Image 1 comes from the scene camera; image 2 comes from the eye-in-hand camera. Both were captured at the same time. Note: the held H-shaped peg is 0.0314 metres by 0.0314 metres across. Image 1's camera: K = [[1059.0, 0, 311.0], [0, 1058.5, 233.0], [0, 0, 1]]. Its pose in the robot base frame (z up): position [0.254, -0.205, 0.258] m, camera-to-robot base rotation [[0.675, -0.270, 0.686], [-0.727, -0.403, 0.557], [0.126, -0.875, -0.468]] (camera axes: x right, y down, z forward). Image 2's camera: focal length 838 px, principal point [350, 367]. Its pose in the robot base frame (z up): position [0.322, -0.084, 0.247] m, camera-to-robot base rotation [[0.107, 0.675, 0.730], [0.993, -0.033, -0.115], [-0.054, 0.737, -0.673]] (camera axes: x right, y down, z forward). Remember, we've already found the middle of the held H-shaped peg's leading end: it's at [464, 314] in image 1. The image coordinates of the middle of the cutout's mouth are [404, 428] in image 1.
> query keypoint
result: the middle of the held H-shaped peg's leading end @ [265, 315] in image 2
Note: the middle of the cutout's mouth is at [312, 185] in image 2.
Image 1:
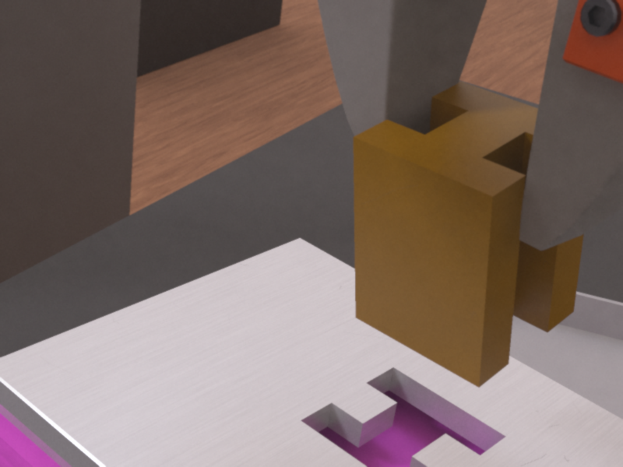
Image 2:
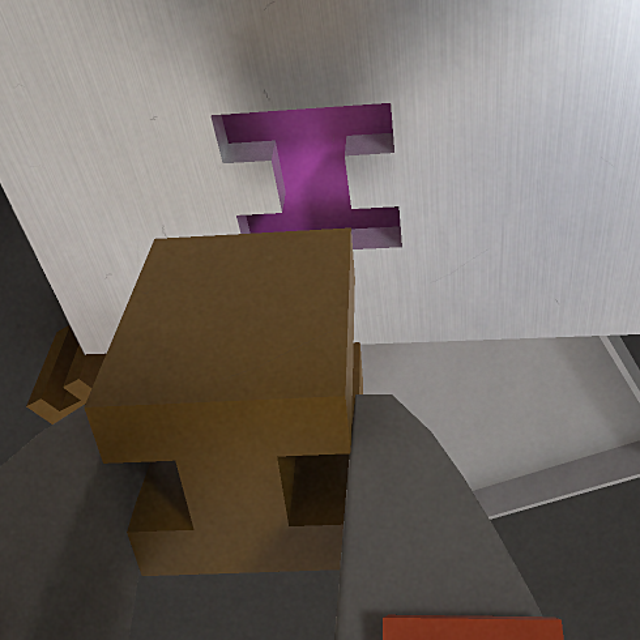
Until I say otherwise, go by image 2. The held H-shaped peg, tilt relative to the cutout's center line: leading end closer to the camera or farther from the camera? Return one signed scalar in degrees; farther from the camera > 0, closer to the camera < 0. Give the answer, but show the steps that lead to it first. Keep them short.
Leading end at [265, 315]
30 mm back along its center line: [244, 434]
If it were straight, that would be at [239, 459]
The difference has a component of 22.6 px closer to the camera
At about 4.14 px/mm, that's 22.6 / 4.14 = 5.5 mm
Its back end leans asin(5.5 / 30) = 11° that way, so its leading end points farther from the camera
Answer: 11
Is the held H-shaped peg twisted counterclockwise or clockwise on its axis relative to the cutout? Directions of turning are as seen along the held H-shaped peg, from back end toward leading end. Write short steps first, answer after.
Across its leading end, its midline runs from [173, 320] to [357, 311]
Matched to the cutout, that would run from [174, 322] to [357, 308]
So it's rolled about 2° clockwise
Answer: Clockwise
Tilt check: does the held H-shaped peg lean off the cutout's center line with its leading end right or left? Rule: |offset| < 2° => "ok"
ok
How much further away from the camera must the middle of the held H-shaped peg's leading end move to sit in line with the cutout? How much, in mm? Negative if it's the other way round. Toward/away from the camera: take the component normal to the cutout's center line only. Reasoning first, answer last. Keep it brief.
Image 2: leading end at [265, 315], cutout at [312, 185]
Image 1: leading end at [464, 314], cutout at [404, 428]
Let g be the gap along the axis, d the offset away from image 2's camera, and s the offset to the right in image 2
s ≈ -4.6 mm
In image 2 it looks 22.6 mm out along the axis: 0.58 g + 0.81 d + 0.02 s = 22.6
In image 1 it looks 7.1 mm across the axis (right is positive): 0.73 d - 0.68 s = 7.1
Solving: g = 31.5 mm, d = 5.4 mm
Answer: -5.4
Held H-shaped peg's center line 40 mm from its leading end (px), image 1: [474, 141]
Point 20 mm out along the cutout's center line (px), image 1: [420, 353]
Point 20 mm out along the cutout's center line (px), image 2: [302, 253]
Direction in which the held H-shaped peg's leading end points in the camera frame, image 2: [0.02, -0.61, 0.79]
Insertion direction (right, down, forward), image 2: [0.05, -0.74, 0.67]
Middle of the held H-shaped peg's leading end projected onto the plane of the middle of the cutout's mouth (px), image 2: [284, 203]
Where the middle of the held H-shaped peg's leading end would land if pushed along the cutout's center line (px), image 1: [436, 435]
